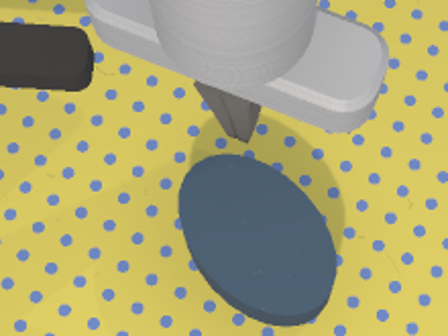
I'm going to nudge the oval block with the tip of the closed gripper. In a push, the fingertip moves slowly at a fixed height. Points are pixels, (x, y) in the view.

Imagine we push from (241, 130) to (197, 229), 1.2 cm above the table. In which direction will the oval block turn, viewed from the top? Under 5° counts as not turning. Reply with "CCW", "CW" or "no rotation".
CCW
